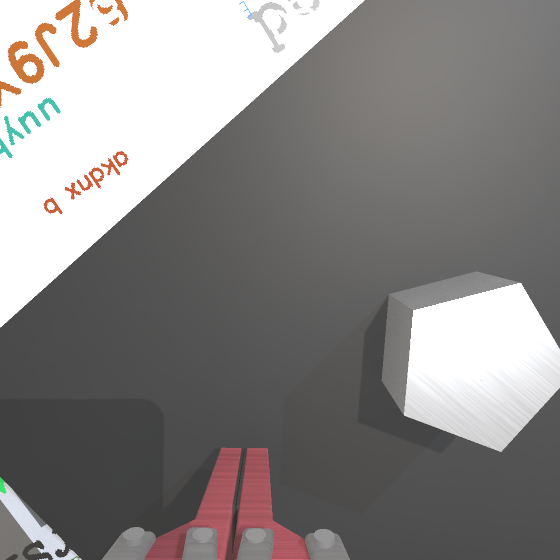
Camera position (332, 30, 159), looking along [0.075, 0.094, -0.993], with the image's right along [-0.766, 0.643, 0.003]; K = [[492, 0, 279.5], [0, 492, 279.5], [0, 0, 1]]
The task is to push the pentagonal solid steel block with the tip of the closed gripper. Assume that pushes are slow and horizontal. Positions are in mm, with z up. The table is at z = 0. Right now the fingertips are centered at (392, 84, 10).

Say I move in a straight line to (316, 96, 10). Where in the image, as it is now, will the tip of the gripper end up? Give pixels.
(456, 352)

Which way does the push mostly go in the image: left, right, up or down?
right

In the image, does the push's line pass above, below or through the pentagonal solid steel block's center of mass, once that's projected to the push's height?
Through it

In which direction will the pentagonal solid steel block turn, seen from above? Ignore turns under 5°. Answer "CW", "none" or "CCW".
none

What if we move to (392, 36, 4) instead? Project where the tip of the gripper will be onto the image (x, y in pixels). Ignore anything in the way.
(149, 356)

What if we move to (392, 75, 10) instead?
(224, 452)

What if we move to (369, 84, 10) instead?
(300, 430)
